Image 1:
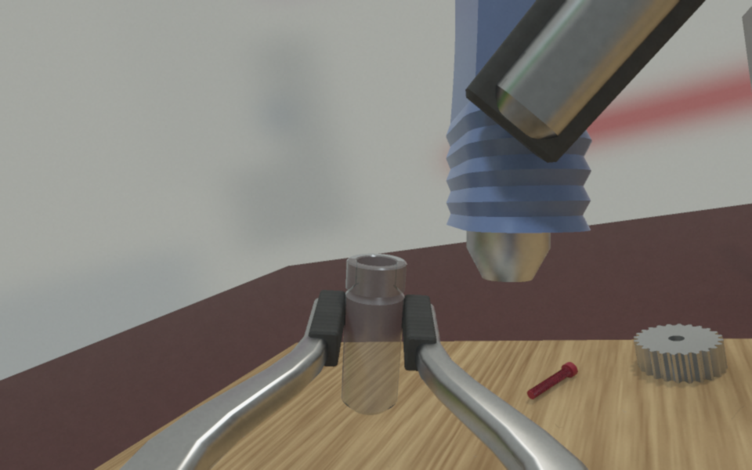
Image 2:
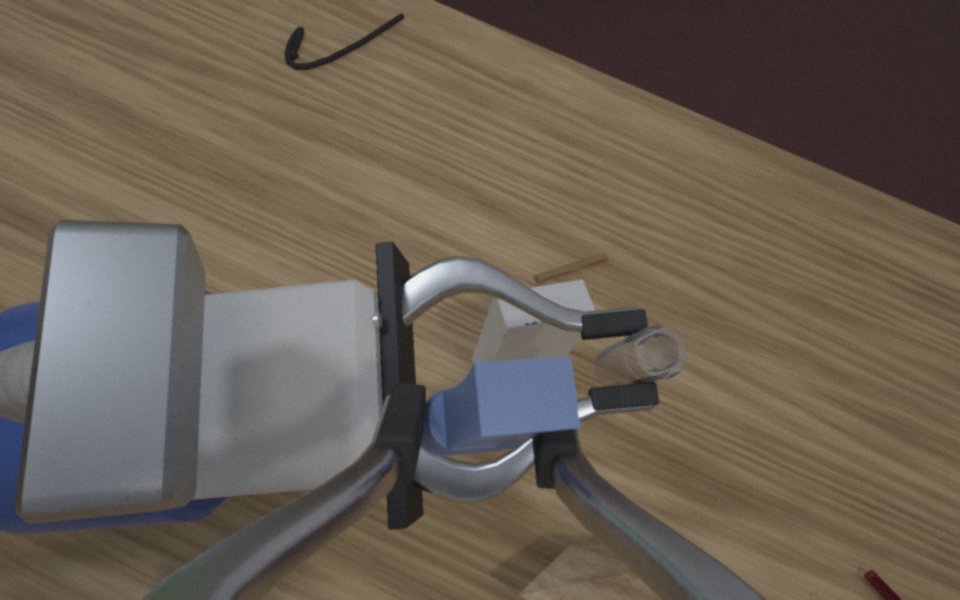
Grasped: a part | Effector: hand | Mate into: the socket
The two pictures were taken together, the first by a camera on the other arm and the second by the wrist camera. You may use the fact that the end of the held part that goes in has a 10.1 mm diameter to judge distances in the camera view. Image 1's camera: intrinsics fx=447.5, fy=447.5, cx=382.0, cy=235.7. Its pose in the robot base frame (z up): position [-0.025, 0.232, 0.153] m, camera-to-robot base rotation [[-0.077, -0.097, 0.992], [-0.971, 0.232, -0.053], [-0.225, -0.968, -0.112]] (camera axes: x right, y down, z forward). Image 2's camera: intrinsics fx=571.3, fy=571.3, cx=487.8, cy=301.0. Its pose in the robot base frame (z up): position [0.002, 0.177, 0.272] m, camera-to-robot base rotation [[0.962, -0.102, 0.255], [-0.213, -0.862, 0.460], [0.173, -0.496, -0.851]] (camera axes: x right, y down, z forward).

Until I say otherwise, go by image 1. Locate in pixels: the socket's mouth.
[376, 260]
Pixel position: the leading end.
[507, 277]
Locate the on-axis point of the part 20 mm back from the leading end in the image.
[508, 116]
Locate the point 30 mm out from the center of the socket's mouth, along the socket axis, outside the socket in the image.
[383, 143]
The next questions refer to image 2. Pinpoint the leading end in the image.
[464, 426]
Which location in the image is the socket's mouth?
[661, 351]
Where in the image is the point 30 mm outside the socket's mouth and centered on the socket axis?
[714, 332]
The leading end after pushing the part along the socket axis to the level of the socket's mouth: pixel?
[459, 427]
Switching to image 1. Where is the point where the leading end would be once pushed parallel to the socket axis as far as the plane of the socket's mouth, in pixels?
[495, 380]
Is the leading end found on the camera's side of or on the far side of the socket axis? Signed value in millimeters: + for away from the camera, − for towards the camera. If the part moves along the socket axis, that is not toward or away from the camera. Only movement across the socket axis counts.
-57.5
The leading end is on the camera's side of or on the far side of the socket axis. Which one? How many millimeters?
57.5 mm to the camera's side
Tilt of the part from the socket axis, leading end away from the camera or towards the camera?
Towards
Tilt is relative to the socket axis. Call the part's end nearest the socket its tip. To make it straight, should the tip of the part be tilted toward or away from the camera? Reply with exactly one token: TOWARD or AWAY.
AWAY
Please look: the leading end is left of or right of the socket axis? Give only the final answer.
Right
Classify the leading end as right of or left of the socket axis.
Right
